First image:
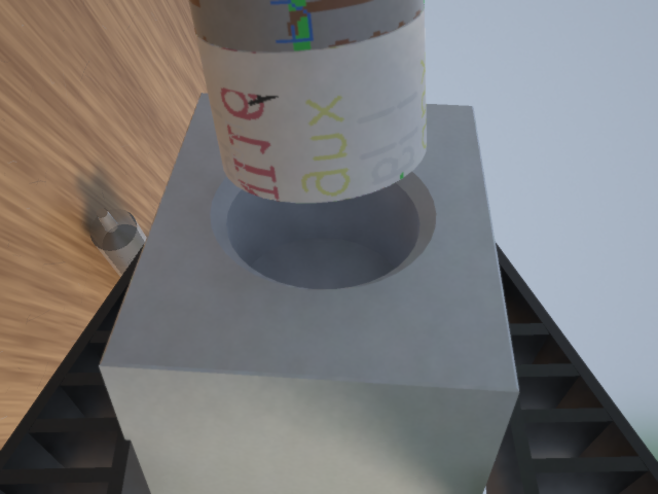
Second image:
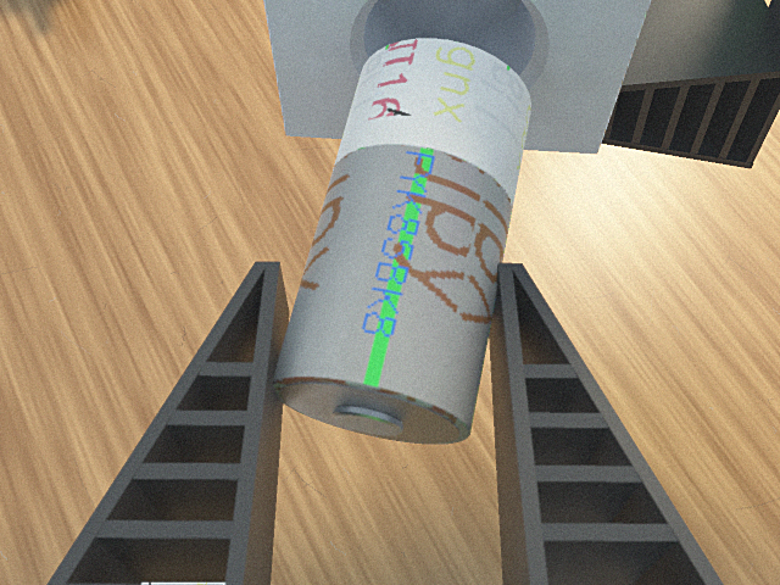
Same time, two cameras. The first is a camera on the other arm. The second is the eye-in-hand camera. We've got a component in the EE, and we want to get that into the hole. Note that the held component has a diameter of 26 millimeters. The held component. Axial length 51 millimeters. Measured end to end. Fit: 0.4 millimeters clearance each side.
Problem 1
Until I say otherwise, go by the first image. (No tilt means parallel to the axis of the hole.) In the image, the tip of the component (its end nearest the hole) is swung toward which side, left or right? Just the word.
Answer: right
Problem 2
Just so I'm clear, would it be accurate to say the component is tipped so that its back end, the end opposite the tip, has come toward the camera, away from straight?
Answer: No
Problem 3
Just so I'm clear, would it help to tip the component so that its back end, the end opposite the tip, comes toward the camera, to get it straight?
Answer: Yes
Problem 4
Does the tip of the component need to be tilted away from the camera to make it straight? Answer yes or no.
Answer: yes
